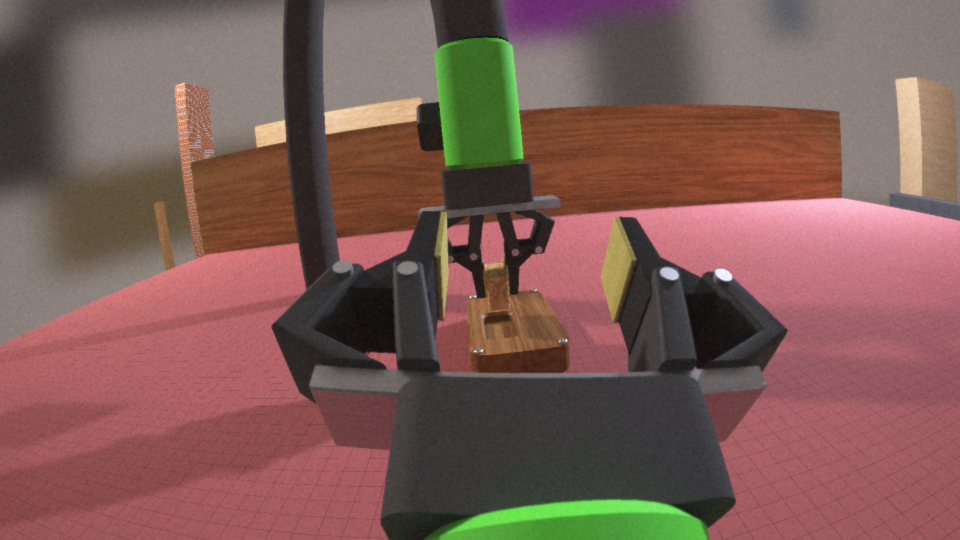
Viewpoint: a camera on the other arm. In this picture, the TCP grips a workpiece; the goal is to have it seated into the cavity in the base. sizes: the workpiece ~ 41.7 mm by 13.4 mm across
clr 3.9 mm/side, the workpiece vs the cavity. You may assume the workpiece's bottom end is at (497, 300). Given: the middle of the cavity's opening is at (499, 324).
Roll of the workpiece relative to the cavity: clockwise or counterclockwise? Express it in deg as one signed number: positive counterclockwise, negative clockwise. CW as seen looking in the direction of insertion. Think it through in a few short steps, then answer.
Across its leading end, its midline runs from (487, 301) to (507, 299)
Matched to the cavity, that would run from (487, 301) to (507, 299)
So it's rolled about 0°
Answer: 0
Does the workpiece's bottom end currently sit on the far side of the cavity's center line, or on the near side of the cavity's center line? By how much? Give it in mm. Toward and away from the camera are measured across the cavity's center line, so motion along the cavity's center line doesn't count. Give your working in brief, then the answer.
Leading end at (497, 300), cavity at (499, 324)
Gap along the axis ≈ 16.2 mm
Pushed straight in, it lands at (499, 322)
Its miss has a component of 1.5 px to the far side
Scale that way ≈ 0.5 px/mm
Offset = 1.5 / 0.5 = 3.0 mm
Answer: 3.0 mm to the far side
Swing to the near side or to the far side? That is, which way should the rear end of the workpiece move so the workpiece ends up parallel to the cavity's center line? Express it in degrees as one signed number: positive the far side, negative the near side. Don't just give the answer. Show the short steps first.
If it were straight, the workpiece would be seen about 73° from end-on
It's seen about 73° from end-on
Its rear end leans 73 - 73 = 0°
Answer: 0
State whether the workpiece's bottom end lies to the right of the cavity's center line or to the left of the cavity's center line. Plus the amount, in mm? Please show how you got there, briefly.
Leading end at (497, 300), cavity at (499, 324)
Gap along the axis ≈ 16.2 mm
Pushed straight in, it lands at (499, 322)
Its miss has a component of 0.1 px left
Scale that way ≈ 1.45 px/mm
Offset = 0.1 / 1.45 = 0.1 mm
Answer: 0.1 mm left
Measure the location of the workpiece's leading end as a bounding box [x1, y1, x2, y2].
[485, 291, 510, 310]
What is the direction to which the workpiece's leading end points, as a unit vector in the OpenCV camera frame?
[0.10, 0.97, 0.22]
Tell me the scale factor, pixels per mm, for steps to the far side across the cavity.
0.5
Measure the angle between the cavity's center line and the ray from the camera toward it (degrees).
70
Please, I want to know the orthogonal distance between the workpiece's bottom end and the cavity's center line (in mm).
3.0
